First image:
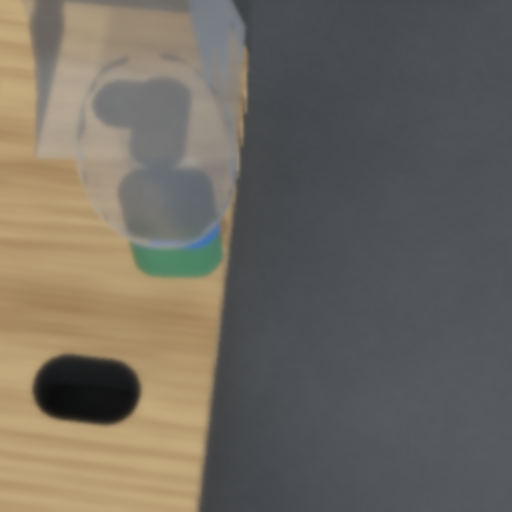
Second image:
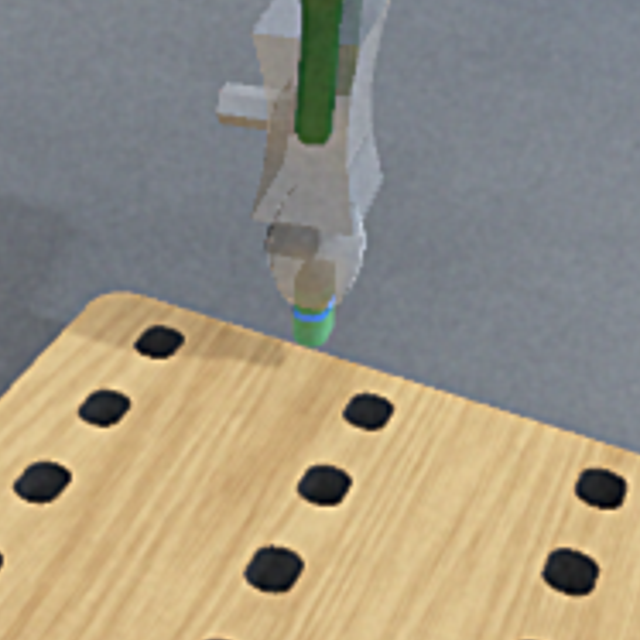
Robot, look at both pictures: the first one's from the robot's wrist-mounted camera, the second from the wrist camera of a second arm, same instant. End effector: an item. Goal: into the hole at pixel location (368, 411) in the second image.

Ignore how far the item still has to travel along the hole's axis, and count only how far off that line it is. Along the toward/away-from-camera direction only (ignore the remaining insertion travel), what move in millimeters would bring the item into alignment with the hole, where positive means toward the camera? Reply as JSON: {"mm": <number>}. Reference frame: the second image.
{"mm": 9}

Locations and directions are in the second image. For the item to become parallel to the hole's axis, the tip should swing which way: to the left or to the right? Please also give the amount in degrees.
Left, 8°

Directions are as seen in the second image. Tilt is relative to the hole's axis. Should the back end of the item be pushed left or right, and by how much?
Right, 8°

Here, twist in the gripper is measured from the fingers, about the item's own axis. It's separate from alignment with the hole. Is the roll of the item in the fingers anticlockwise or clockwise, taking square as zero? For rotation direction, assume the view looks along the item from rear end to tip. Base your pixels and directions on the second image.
Clockwise

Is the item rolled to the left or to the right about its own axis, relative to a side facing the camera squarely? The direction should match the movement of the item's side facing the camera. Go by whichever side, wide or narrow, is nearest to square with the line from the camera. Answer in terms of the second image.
Left

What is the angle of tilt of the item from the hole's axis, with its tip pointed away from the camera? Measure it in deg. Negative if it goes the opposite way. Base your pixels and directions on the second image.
6

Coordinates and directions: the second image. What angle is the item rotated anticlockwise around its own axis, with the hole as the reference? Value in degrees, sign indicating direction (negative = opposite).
2

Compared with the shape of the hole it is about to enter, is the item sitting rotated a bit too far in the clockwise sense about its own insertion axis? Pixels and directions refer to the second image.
No
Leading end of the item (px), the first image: x=179, y=256
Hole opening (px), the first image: x=86, y=389
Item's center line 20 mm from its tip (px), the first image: x=149, y=118
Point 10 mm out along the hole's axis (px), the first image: x=79, y=342
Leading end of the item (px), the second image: x=313, y=331
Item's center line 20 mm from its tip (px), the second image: x=316, y=219
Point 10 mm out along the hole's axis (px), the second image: x=381, y=354
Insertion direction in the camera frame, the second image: [-0.04, 0.87, 0.50]
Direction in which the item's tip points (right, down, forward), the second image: [0.12, 0.83, 0.54]
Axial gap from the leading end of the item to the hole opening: 6 mm
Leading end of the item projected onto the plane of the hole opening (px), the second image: x=306, y=363
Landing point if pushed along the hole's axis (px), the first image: x=179, y=285

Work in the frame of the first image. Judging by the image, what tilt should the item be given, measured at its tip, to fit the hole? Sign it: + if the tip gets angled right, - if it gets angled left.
-6°

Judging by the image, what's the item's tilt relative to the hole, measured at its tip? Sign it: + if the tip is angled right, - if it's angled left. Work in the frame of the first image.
6°
